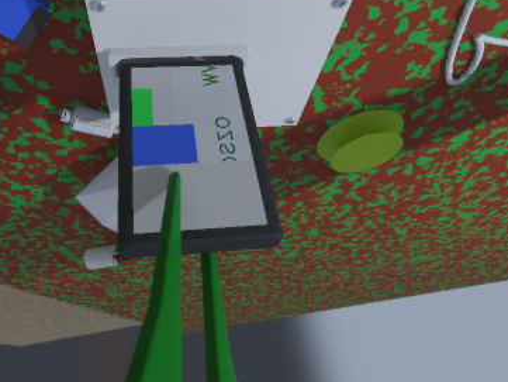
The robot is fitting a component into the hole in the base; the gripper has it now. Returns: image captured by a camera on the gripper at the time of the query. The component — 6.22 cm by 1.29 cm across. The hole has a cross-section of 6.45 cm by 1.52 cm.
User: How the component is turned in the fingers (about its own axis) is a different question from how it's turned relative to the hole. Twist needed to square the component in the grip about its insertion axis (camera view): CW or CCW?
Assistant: CCW
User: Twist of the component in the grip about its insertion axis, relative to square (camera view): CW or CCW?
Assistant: CW
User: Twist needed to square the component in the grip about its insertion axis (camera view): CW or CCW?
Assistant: CCW
